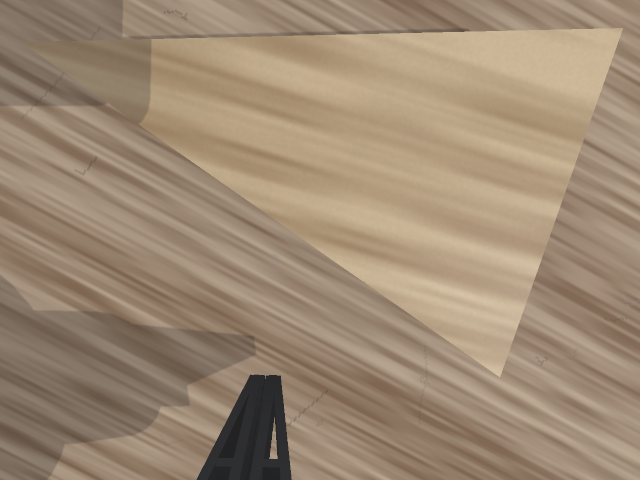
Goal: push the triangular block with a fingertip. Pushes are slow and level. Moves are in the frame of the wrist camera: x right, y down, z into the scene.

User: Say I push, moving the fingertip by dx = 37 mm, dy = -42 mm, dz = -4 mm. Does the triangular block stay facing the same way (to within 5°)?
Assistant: No

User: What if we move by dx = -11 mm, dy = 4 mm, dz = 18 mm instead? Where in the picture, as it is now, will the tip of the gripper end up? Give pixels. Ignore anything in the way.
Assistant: (234, 377)

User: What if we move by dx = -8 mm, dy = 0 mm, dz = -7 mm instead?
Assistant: (227, 392)

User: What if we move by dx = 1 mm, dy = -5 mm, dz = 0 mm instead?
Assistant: (269, 363)

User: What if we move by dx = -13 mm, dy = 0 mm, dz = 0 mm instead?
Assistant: (212, 383)
